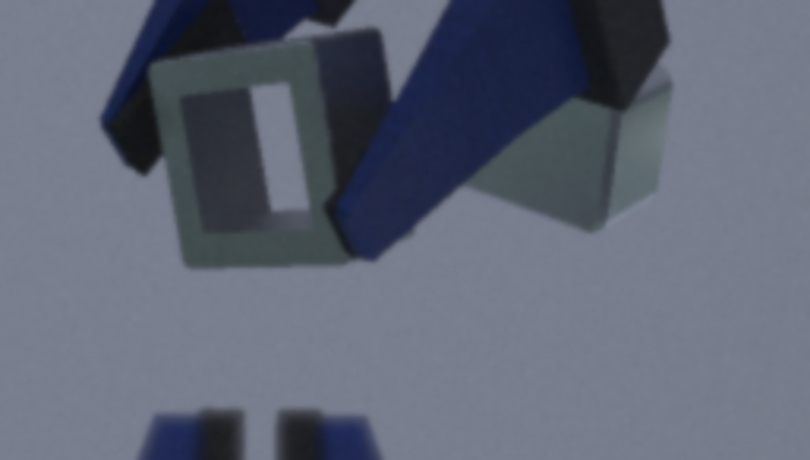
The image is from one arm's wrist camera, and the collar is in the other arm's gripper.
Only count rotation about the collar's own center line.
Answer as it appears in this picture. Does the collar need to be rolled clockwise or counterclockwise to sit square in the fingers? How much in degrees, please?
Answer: Clockwise, 20 degrees

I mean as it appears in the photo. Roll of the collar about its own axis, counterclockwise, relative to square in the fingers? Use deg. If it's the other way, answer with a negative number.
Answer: 20

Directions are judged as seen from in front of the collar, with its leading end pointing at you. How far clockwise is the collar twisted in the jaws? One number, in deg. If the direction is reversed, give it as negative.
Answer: -20

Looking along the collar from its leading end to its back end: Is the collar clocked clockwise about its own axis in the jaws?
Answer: No
